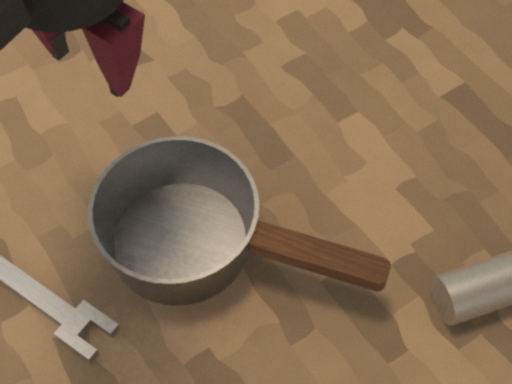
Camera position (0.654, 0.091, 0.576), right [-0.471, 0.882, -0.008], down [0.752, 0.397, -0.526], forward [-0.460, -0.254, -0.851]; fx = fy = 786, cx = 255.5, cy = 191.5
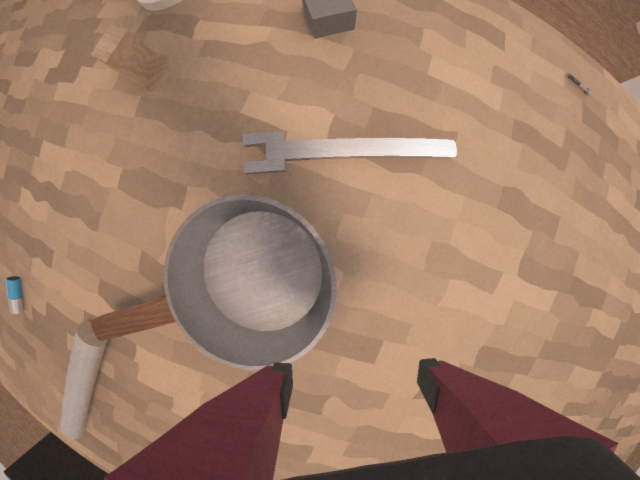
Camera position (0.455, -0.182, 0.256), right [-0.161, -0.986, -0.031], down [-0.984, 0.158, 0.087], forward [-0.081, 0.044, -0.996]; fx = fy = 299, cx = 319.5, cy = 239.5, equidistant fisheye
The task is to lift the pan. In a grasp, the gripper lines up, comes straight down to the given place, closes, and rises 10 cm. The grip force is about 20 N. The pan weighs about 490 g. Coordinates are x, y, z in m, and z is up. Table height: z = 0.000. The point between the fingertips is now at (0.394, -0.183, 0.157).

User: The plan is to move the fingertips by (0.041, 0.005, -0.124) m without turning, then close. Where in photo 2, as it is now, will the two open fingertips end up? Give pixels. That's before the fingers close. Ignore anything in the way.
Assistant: (296, 240) and (360, 240)

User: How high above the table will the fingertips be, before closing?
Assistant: 0.033 m

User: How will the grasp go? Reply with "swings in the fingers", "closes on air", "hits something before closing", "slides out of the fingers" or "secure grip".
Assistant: swings in the fingers

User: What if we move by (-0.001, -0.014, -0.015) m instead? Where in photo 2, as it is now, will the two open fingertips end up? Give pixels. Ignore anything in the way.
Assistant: (329, 356) and (438, 350)

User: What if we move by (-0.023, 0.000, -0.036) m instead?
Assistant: (309, 377) and (401, 374)
